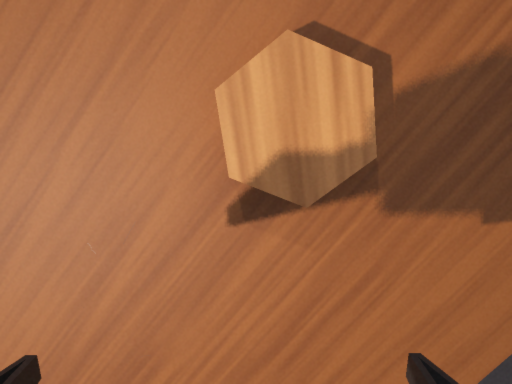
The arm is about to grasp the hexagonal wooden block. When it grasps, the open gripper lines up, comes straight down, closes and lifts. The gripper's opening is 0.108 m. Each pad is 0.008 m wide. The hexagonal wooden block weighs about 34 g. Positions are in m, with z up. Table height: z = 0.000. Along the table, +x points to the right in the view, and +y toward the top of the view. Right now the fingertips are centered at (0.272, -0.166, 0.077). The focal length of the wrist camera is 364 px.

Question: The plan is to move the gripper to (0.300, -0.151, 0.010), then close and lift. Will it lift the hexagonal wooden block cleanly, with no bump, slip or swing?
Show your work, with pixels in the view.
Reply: Open fingertips: (180, 233) and (414, 232)
Their height above the table: 0.010 m
Way in: clear.
Between the pads: nothing. They close 0.010 m to the side of it.
Answer: No

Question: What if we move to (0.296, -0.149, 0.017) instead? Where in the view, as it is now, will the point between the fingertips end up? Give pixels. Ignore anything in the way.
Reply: (289, 234)

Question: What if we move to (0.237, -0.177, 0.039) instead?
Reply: (146, 320)

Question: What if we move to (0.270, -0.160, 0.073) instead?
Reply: (218, 340)

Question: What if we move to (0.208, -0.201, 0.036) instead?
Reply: (85, 364)

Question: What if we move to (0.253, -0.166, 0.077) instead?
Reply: (160, 365)
